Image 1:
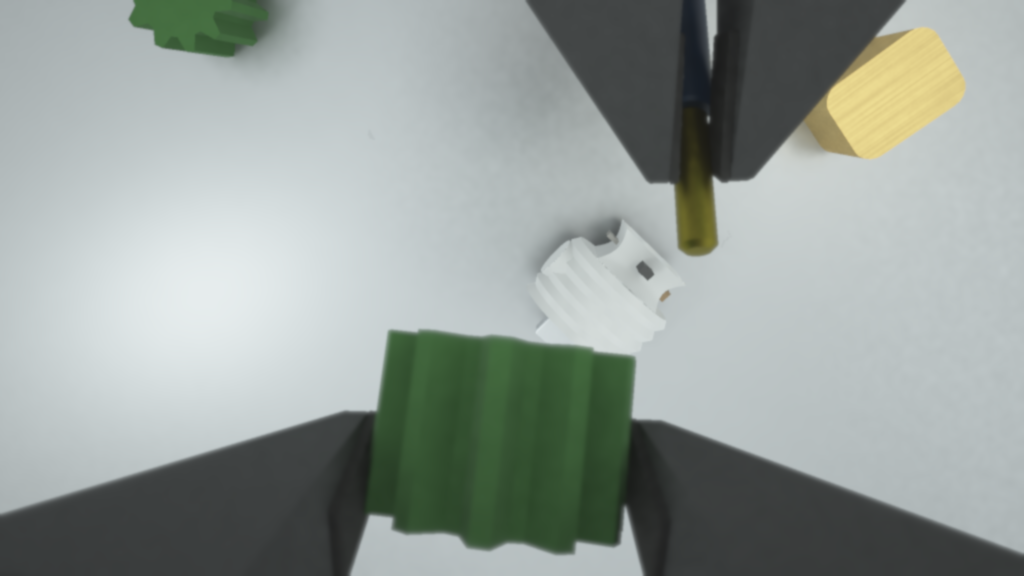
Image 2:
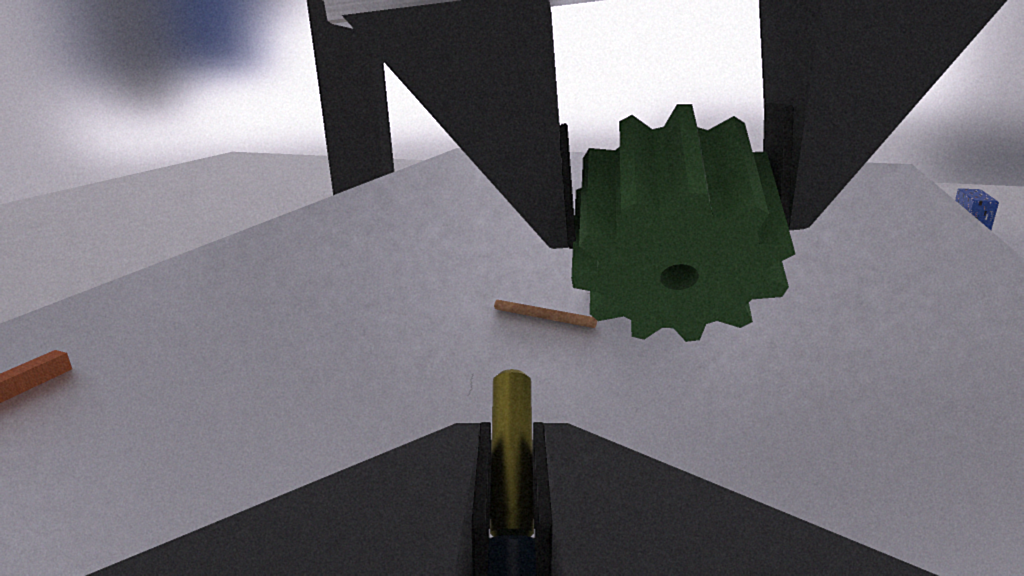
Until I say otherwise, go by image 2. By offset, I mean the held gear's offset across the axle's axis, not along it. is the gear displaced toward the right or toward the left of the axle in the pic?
toward the right
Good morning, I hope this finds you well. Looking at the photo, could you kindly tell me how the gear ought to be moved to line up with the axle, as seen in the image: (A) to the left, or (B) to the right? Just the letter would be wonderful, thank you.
A
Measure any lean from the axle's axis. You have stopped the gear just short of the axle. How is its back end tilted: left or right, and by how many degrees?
Right, 4°
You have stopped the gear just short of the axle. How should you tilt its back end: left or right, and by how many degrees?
Left, 4°
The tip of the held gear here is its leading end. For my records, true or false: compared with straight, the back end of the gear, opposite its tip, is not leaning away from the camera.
False
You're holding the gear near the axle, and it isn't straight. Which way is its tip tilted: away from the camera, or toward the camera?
toward
